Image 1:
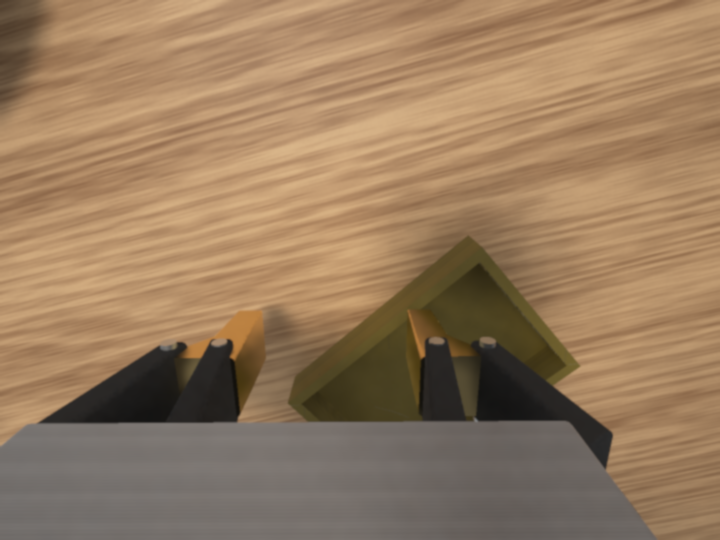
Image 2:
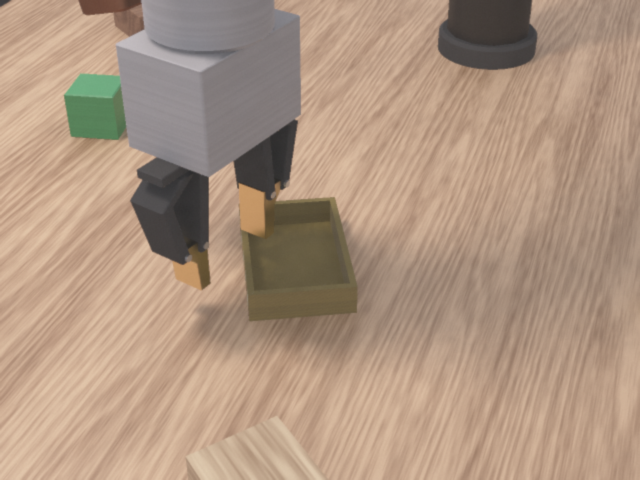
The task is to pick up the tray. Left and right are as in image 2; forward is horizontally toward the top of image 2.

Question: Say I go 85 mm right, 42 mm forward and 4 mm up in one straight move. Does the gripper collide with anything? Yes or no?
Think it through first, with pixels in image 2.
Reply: Path of the gripper's tip: [226, 255] to [361, 211]
Height above the table: 24 mm to 28 mm
Nothing is in the way.
Answer: No
